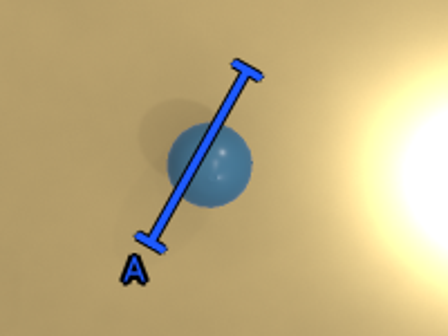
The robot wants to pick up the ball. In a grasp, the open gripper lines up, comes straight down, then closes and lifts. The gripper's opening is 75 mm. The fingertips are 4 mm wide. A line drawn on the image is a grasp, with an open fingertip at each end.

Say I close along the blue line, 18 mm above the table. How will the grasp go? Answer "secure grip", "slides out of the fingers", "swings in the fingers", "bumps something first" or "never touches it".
secure grip
